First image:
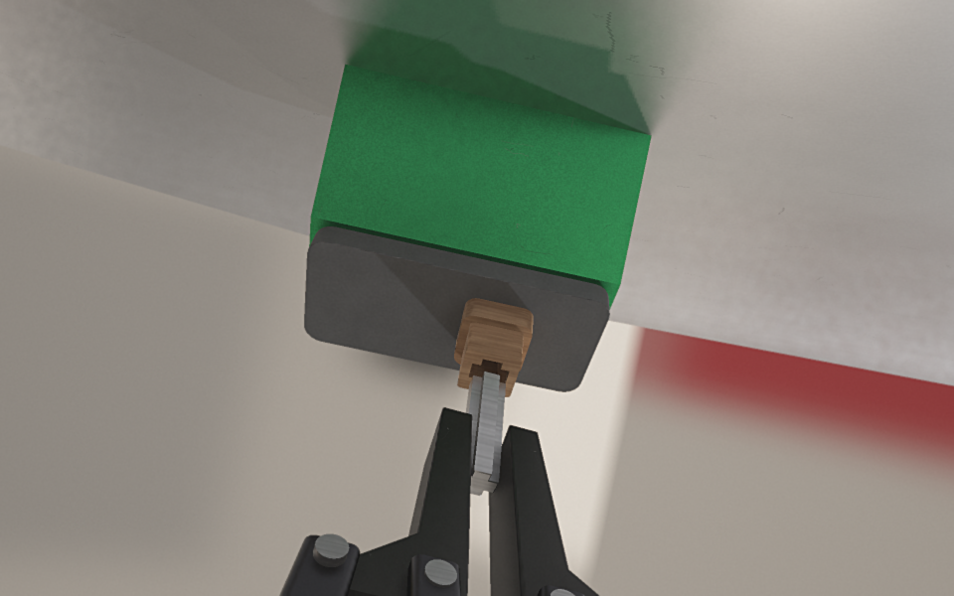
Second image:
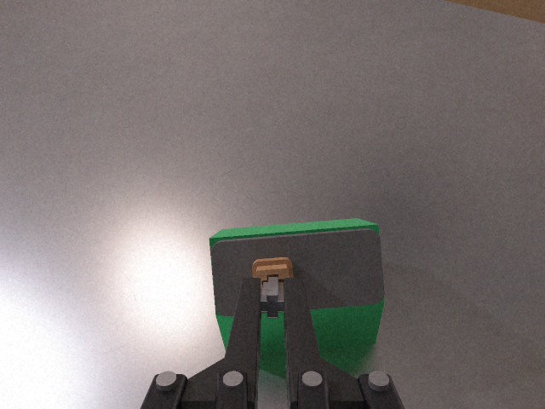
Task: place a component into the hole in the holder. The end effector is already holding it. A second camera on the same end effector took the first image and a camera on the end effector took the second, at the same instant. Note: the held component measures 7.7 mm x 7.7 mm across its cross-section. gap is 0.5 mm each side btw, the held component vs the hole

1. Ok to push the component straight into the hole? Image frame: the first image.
No. Turn the component 5 degrees counterclockwise, as seen from its back end. Then guide it straight in.

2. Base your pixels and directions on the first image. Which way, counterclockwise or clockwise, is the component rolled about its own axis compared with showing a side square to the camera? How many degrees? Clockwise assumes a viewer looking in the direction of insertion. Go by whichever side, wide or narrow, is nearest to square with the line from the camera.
12 degrees clockwise

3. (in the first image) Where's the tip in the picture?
[487, 384]

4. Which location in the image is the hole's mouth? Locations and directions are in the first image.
[488, 374]

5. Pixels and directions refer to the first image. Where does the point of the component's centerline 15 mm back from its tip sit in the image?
[482, 435]

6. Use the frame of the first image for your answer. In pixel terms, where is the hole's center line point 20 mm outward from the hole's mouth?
[480, 442]

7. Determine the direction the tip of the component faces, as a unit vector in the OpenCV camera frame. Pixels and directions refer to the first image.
[0.08, -0.63, 0.77]

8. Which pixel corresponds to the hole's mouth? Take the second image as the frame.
[273, 285]

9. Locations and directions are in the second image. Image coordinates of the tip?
[273, 286]

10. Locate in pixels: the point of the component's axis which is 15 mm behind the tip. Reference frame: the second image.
[272, 296]

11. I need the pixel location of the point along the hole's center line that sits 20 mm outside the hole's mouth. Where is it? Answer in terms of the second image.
[273, 298]

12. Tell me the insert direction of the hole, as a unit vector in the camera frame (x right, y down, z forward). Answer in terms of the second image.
[0.00, -0.03, 1.00]

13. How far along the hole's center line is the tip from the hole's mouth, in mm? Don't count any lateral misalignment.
3 mm

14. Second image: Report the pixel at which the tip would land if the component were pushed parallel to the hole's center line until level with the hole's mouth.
[273, 285]

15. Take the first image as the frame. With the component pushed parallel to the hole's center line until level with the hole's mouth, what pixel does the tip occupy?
[488, 374]
